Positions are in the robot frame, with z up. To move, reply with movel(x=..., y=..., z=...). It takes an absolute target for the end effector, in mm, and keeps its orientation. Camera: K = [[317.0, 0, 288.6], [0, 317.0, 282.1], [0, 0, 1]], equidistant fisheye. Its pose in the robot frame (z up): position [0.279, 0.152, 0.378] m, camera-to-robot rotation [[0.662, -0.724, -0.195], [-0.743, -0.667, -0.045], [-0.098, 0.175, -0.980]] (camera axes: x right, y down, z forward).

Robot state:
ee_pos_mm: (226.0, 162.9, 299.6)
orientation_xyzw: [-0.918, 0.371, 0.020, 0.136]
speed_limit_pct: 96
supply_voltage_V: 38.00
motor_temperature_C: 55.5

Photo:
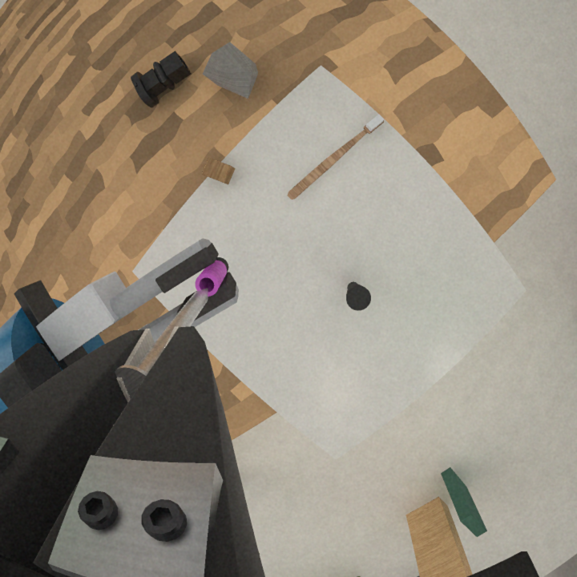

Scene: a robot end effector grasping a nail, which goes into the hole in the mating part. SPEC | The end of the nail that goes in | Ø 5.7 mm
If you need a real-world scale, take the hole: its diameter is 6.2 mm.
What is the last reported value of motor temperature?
55.5 C
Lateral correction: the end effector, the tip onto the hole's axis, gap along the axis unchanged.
movel(x=227.2, y=164.0, z=299.8)
